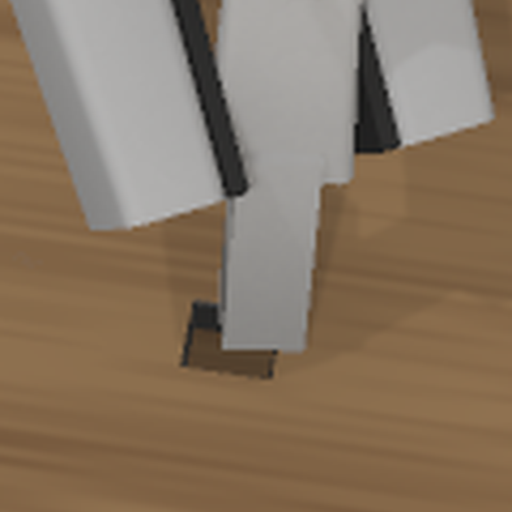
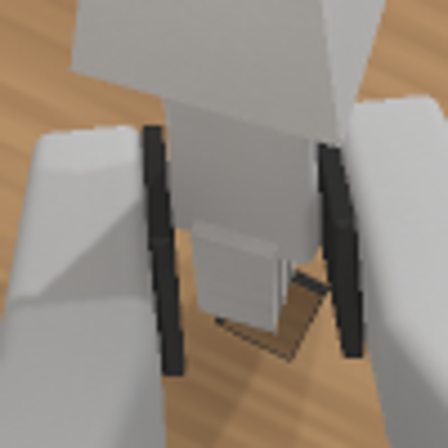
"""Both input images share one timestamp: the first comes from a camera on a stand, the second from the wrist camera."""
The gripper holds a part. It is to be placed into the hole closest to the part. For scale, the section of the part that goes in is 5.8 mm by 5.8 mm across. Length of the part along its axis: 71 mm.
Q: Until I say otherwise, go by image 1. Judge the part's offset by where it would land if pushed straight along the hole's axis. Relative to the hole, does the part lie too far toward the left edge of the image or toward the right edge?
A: It lies too far toward the right edge.
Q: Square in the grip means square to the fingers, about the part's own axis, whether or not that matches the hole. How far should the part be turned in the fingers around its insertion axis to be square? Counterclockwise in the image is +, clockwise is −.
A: 23°
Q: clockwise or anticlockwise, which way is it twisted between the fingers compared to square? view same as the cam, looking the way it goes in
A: clockwise
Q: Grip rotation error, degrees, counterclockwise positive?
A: -23°
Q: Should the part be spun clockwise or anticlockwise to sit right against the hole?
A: clockwise
